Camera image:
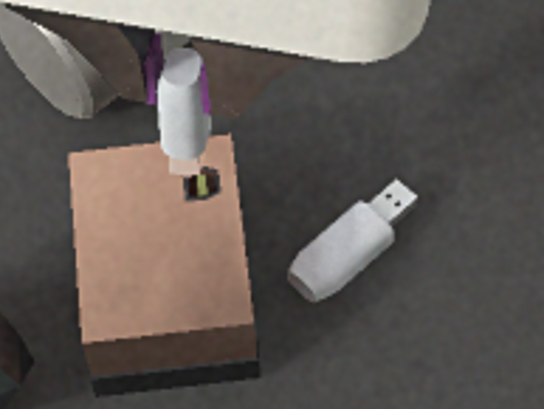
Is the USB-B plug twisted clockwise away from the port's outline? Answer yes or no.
Yes
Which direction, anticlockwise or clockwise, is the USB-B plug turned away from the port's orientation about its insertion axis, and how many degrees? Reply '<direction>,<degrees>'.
clockwise,19
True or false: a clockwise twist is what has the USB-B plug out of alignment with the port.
True
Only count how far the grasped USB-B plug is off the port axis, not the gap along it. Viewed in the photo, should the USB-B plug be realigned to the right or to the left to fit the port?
Right
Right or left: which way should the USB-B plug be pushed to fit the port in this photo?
It should be pushed to the right.
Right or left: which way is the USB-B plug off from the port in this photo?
It's off to the left.
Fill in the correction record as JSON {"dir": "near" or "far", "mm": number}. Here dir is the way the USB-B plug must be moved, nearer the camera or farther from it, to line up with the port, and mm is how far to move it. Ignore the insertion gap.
{"dir": "far", "mm": 6.2}
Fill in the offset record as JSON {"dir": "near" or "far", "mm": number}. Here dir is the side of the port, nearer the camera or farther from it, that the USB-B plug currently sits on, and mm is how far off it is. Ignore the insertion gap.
{"dir": "near", "mm": 6.2}
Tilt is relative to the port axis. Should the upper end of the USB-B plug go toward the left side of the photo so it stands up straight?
Yes
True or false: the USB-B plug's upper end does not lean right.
false
